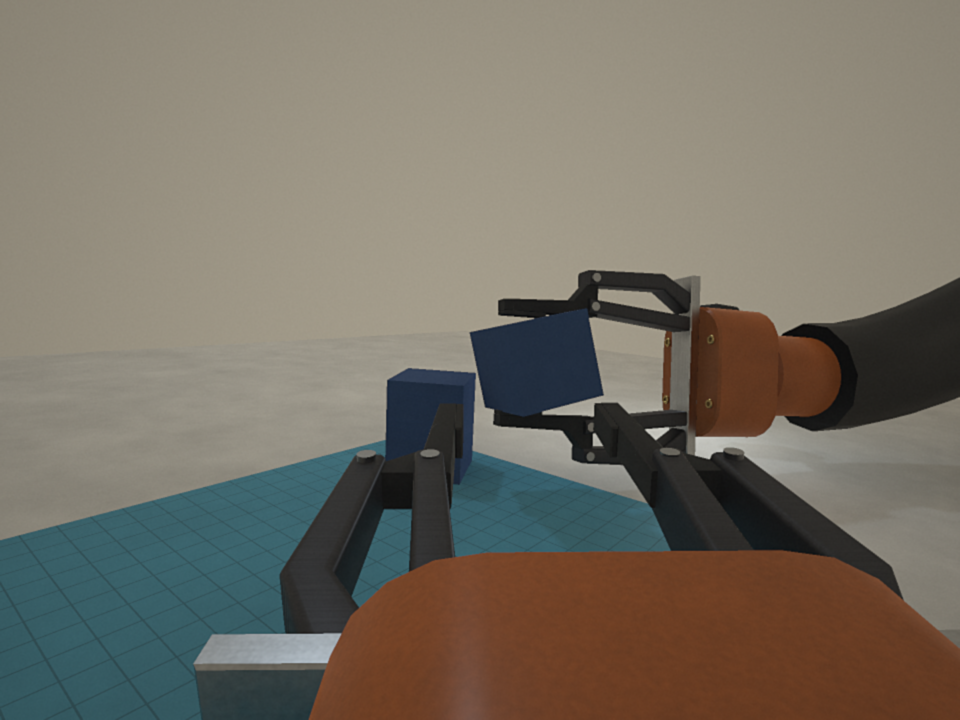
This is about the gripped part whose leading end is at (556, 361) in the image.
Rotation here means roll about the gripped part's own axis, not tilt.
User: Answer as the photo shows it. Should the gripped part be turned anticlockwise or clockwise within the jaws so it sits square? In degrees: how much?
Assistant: clockwise, 15 degrees
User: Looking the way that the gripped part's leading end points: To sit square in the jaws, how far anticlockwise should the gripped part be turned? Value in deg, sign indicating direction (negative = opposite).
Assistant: +15
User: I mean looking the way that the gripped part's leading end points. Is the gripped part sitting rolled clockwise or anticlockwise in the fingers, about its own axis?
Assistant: clockwise
